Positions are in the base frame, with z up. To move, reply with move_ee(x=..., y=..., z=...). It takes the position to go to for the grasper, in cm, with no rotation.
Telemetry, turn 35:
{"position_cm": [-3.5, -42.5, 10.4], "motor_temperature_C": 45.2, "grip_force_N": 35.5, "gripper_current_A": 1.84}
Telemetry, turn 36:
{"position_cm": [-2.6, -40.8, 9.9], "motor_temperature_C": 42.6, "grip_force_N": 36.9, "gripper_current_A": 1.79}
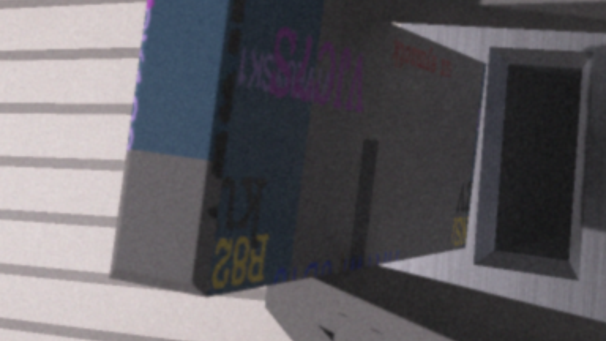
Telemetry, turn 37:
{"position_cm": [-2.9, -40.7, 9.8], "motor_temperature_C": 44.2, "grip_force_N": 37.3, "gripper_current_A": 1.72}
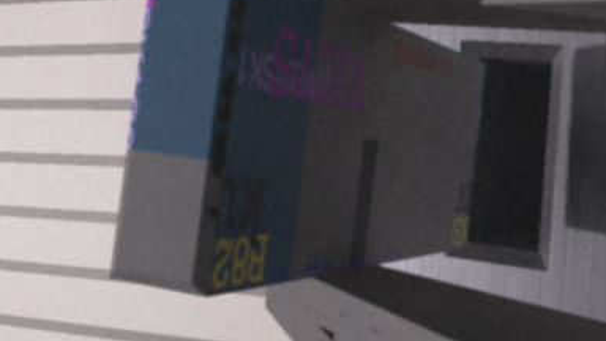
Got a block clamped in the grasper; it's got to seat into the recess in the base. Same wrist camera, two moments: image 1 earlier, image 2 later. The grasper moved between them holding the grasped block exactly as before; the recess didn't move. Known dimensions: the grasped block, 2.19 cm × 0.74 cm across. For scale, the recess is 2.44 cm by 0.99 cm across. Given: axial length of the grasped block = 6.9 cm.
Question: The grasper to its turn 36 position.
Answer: move_ee(x=-2.6, y=-40.8, z=9.9)
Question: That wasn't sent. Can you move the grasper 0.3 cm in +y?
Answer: move_ee(x=-2.9, y=-40.4, z=9.8)
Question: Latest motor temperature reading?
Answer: 44.2 C
